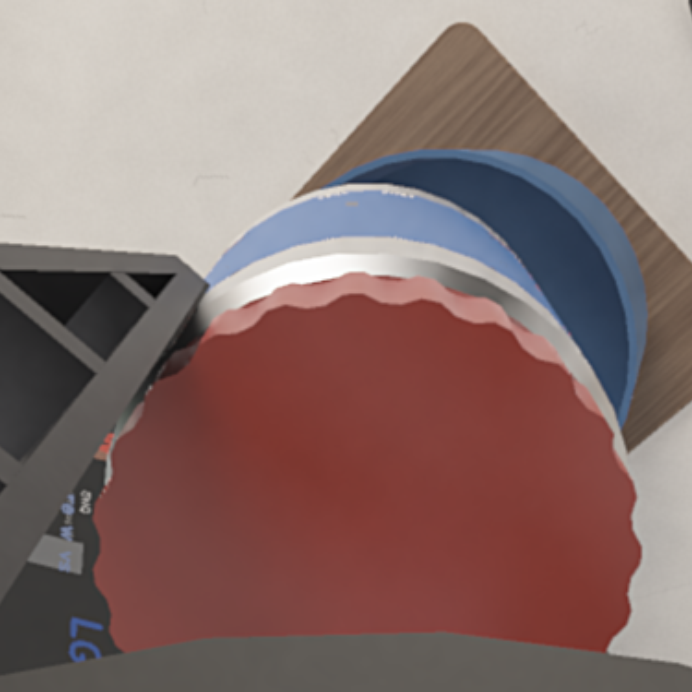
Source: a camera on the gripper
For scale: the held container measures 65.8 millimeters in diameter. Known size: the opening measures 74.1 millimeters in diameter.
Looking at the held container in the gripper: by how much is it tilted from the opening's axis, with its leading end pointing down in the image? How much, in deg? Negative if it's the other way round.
-5
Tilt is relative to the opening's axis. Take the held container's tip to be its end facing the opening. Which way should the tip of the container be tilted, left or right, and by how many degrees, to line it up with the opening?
Right, 15 degrees
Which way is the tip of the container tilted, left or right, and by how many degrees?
Left, 15 degrees
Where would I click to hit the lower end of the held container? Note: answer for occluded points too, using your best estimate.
(368, 370)
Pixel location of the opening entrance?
(433, 356)
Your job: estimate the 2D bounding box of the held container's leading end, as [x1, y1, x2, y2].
[197, 196, 539, 526]
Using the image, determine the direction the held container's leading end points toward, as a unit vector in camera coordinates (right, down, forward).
[0.00, -0.38, 0.93]
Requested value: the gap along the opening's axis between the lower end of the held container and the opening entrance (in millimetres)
18.9 mm
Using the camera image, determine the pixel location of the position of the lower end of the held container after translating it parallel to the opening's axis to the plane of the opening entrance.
(394, 353)
